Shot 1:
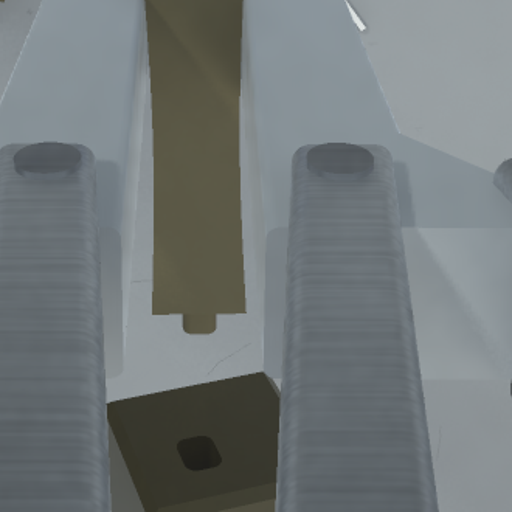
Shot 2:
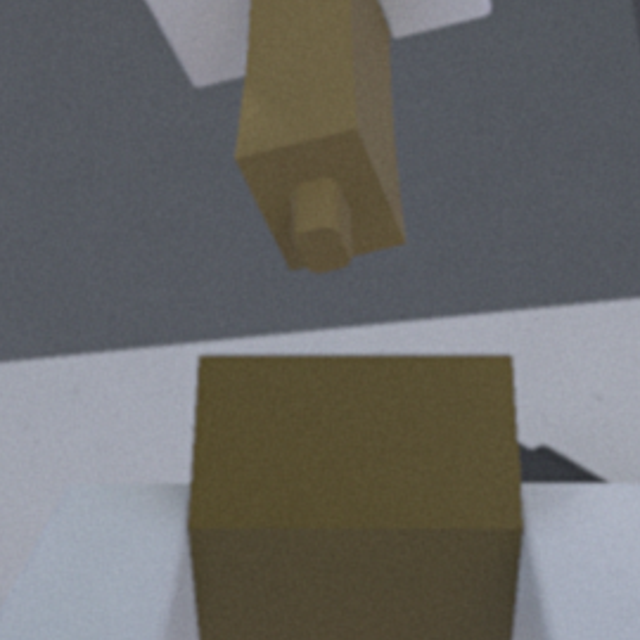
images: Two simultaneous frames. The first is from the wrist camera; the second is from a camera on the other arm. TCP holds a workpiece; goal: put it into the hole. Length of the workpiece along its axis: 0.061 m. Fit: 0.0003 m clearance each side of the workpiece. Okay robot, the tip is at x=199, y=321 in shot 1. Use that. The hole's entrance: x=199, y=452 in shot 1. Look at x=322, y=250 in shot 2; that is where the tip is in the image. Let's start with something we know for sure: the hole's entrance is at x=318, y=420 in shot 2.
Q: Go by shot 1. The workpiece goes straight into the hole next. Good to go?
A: Not yet. Twist the workpiece 17.8° counterclockwise, as seen from its tail end. Then push it straight in.
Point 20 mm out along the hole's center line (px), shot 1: x=198, y=300
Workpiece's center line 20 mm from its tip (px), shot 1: x=196, y=158
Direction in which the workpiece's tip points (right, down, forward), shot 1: [0.02, 0.95, 0.33]
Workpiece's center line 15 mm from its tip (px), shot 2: x=321, y=118
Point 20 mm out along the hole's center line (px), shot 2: x=321, y=223
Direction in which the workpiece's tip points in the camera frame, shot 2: [0.01, 0.78, -0.63]
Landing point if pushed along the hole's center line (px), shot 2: x=320, y=422
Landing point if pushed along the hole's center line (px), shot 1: x=199, y=451
